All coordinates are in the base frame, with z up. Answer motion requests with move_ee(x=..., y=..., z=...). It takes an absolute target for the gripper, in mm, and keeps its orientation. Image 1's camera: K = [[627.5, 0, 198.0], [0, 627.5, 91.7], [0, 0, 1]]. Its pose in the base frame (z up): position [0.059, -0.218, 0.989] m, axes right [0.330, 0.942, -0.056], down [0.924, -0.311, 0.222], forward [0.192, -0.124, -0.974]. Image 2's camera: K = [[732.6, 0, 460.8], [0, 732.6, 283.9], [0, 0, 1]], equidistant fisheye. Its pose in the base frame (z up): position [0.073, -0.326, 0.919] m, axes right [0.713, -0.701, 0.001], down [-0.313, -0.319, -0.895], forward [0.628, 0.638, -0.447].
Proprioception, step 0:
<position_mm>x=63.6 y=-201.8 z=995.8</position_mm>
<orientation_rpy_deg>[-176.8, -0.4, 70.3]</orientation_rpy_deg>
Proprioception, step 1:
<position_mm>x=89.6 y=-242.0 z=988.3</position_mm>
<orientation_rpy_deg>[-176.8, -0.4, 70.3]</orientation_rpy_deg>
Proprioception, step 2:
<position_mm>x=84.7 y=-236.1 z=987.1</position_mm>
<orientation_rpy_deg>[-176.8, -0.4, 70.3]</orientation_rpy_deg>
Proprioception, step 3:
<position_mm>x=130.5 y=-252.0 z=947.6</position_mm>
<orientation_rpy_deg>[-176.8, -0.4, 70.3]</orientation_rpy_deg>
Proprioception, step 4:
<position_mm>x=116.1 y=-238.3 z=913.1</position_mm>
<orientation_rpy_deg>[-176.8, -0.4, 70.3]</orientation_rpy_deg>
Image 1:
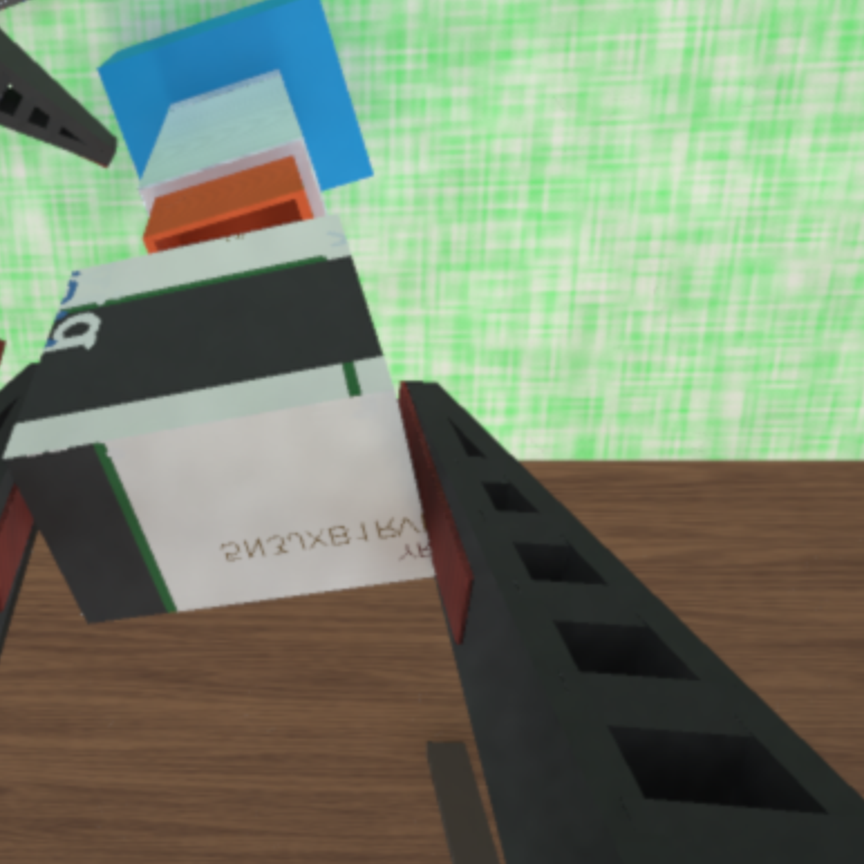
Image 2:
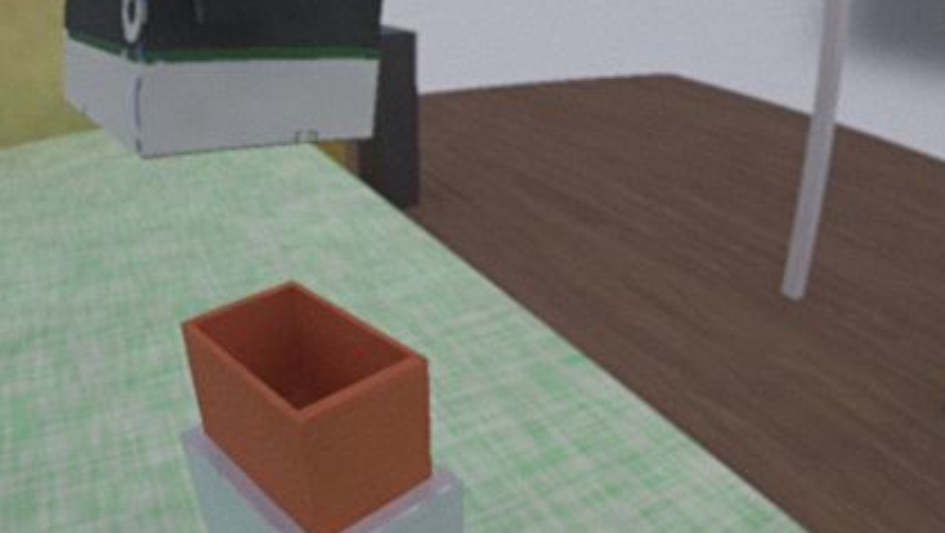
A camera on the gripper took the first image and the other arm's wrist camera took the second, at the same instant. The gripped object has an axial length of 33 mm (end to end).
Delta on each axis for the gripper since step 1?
x=26.5 y=3.7 z=-75.2
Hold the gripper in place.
move_ee(x=116.1, y=-238.3, z=913.1)
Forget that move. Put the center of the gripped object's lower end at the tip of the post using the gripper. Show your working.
Now at x=116.1 y=-238.3 z=913.1
Move by x=10.9 y=-1.2 z=-37.9
x: 116.1 + 10.9 = 127.0
y: -238.3 - 1.2 = -239.5
z: 913.1 - 37.9 = 875.2
Answer: move_ee(x=127.0, y=-239.5, z=875.2)
